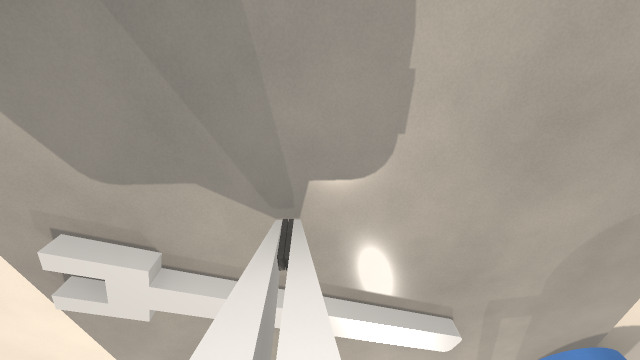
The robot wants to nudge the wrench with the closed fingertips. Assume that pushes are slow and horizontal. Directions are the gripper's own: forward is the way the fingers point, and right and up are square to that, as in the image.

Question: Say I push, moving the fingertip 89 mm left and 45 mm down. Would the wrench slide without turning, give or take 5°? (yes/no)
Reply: no

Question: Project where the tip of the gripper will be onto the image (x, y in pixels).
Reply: [113, 300]

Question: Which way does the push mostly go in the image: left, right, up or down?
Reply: left

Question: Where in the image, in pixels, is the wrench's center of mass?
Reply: [268, 306]
